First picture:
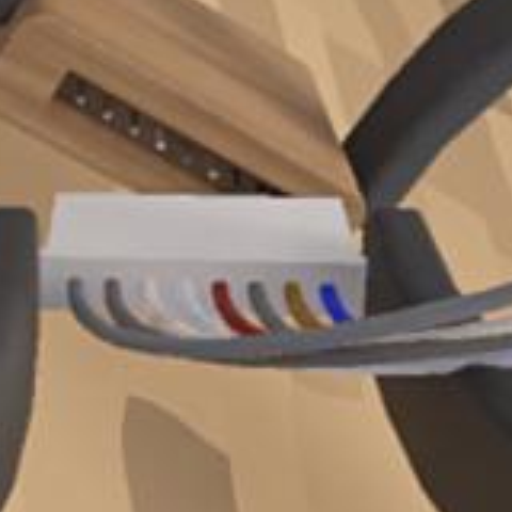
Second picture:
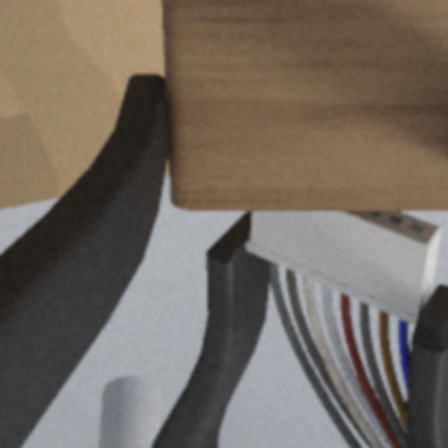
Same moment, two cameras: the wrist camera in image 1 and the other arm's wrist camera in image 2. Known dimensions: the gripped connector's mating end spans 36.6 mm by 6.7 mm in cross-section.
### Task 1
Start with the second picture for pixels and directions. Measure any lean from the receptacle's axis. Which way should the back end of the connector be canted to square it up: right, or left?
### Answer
It should be canted right.
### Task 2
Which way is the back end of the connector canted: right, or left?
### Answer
It's canted left.
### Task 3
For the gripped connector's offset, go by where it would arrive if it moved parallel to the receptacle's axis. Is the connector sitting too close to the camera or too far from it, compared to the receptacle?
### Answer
Too far
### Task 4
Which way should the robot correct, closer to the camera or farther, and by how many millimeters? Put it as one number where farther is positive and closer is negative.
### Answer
-4 mm
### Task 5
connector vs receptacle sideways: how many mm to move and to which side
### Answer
5 mm, left
